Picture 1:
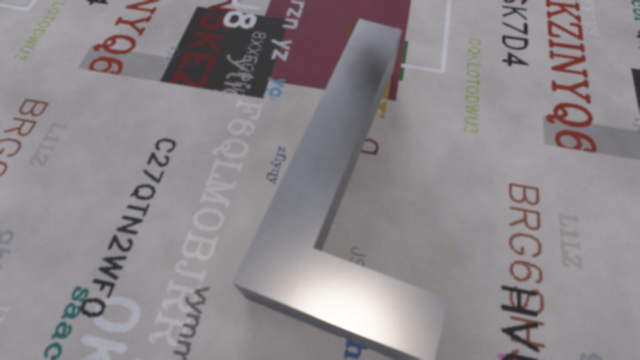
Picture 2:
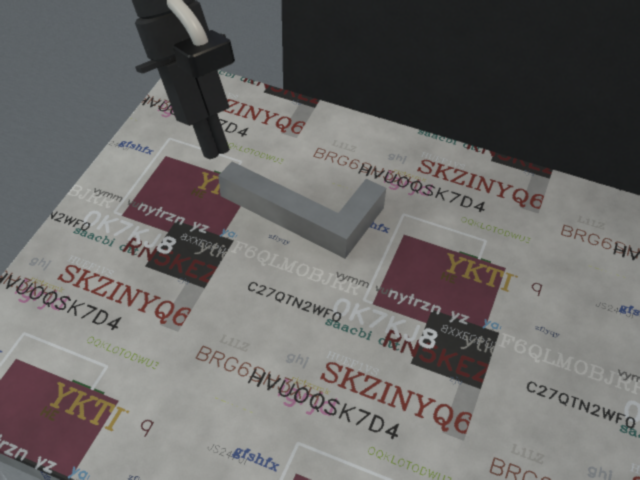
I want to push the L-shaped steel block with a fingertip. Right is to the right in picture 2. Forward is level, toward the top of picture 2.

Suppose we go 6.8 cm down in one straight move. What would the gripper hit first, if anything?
The L-shaped steel block
